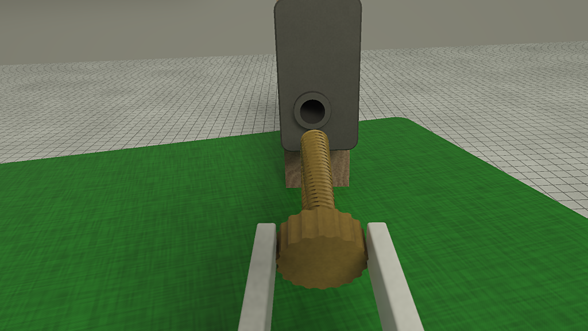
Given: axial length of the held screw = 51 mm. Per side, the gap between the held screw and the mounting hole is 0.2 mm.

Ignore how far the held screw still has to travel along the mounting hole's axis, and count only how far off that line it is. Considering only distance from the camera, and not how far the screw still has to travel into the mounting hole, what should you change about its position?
Move it closer to the camera
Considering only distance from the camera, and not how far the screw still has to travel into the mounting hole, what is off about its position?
It is too far from the camera
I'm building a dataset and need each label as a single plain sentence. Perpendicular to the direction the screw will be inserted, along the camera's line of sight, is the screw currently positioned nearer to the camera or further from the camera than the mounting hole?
It is positioned further from the camera.
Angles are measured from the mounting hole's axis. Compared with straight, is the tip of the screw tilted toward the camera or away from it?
The tip is tilted 18° toward the camera.
